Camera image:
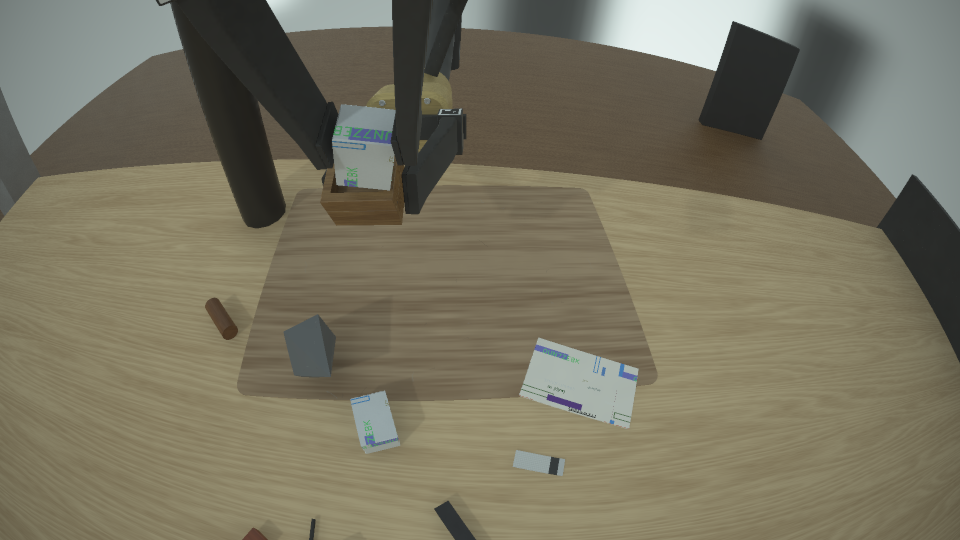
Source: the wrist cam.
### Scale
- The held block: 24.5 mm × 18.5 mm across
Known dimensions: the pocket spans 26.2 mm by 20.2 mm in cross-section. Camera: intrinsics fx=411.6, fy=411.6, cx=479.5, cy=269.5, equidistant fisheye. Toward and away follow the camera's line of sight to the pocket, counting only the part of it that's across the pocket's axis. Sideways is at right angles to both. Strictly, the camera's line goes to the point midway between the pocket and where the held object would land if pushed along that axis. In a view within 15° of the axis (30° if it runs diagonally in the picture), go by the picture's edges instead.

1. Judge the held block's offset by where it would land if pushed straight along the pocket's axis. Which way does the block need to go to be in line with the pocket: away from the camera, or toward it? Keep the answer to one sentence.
It needs to go away from the camera.
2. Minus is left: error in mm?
3.3 mm
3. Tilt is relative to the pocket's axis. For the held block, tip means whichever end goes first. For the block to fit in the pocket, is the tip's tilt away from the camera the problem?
Yes
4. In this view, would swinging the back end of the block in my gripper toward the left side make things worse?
No
